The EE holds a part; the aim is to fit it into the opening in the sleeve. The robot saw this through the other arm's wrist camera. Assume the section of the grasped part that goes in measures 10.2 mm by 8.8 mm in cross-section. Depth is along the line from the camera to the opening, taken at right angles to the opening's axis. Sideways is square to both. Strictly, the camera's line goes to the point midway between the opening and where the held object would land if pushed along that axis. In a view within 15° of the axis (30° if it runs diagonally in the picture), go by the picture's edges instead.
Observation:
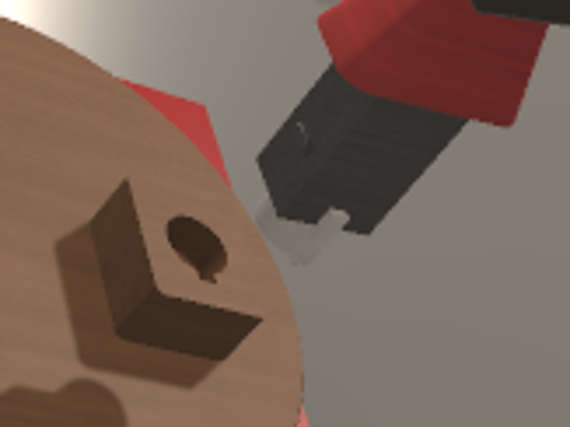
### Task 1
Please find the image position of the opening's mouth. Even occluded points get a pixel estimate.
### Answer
(197, 244)

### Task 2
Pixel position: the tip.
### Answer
(285, 229)

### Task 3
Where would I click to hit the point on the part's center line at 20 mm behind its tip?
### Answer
(382, 113)

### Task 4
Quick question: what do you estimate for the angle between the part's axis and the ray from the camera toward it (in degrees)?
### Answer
56

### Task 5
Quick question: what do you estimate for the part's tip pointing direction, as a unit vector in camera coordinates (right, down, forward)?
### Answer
[-0.45, 0.64, 0.62]

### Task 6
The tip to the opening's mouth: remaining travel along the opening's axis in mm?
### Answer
13.1 mm

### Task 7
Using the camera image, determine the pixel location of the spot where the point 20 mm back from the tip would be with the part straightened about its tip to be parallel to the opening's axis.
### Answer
(391, 116)

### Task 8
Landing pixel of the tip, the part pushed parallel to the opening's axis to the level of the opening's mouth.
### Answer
(222, 294)

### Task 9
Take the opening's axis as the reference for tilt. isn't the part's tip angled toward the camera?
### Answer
no

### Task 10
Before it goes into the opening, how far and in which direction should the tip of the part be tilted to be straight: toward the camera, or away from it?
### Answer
2° toward the camera

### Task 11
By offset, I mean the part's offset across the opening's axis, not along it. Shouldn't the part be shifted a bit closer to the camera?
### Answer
No

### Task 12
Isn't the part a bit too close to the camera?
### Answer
Yes

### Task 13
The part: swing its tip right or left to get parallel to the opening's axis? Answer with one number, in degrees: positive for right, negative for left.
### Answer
-3

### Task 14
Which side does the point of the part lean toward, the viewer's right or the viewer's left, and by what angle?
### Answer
The viewer's right, 3°
